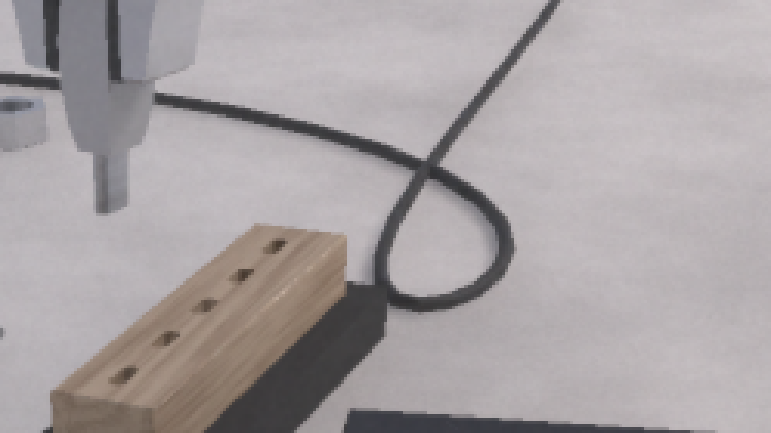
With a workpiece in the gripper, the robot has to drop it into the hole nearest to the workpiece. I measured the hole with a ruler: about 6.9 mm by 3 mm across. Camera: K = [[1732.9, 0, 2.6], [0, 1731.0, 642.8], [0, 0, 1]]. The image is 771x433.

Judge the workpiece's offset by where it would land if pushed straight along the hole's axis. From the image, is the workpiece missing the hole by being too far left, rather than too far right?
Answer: Yes

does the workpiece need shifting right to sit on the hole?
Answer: yes

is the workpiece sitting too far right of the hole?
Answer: no
